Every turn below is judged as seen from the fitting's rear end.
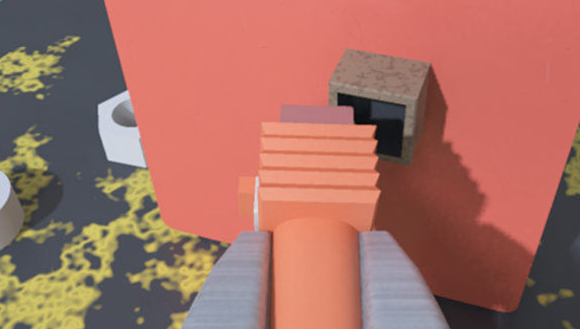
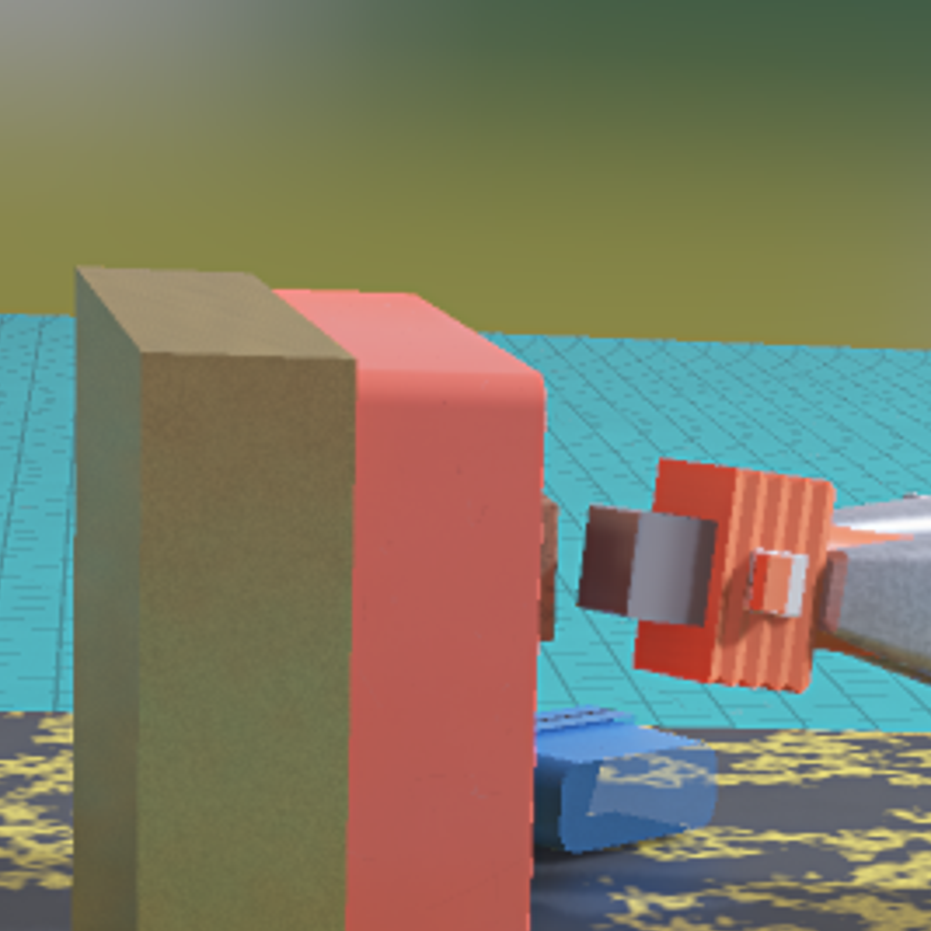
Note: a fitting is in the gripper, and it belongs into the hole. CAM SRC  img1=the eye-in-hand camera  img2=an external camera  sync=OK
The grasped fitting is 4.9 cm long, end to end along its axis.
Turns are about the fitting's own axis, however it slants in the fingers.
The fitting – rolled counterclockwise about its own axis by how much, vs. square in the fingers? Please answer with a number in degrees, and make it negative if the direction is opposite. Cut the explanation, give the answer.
-3
